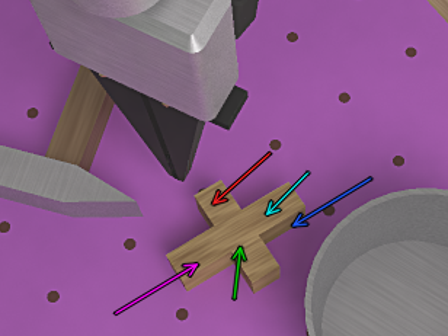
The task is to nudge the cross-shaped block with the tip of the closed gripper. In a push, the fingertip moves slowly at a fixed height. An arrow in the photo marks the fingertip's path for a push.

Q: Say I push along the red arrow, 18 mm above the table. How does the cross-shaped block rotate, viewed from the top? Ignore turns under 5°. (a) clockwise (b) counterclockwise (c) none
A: b
